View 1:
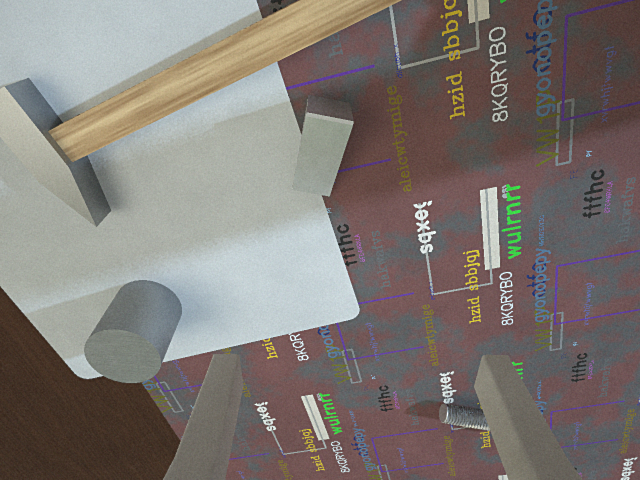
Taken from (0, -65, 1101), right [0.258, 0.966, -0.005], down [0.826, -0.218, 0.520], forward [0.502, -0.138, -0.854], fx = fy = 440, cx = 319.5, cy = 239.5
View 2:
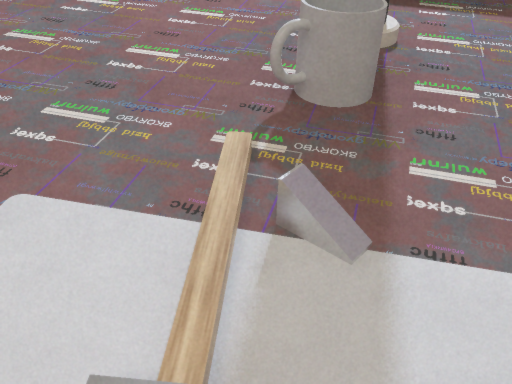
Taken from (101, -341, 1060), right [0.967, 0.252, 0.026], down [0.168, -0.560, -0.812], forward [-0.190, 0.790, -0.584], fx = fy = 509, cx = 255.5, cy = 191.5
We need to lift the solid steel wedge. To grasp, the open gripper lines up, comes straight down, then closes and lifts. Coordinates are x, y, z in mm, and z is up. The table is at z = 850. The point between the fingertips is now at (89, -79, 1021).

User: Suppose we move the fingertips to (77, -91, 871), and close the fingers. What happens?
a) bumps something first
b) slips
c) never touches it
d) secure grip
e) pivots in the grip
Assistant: d
